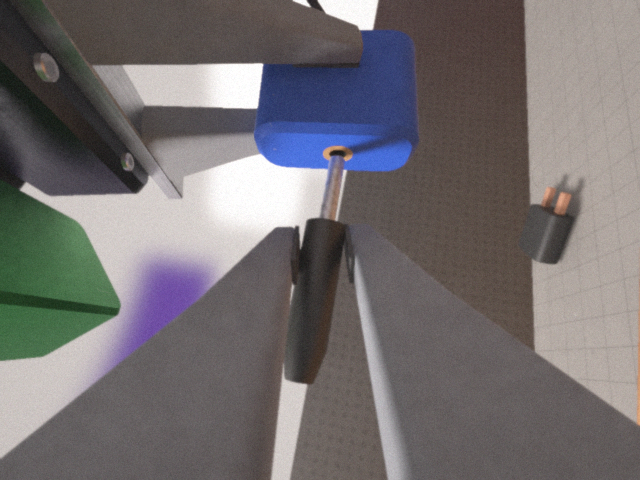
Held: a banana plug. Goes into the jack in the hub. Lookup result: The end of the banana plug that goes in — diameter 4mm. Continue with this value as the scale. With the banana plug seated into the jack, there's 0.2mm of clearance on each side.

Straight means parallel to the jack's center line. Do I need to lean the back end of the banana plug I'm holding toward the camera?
Yes.
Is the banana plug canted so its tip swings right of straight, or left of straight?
Right
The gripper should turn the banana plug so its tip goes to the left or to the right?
So the tip goes to the left.
